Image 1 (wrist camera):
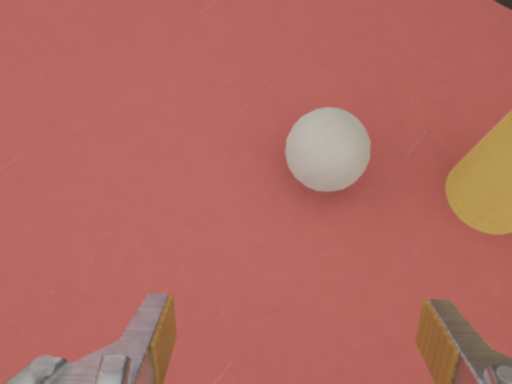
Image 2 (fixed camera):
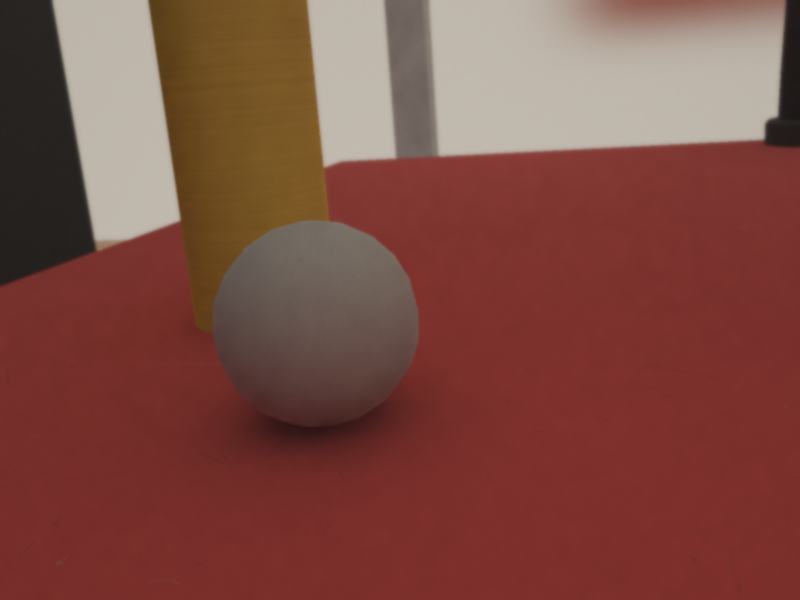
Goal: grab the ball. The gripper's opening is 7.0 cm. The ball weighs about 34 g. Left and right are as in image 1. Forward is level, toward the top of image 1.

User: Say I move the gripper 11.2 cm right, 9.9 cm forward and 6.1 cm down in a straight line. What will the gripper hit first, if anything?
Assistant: The cylinder
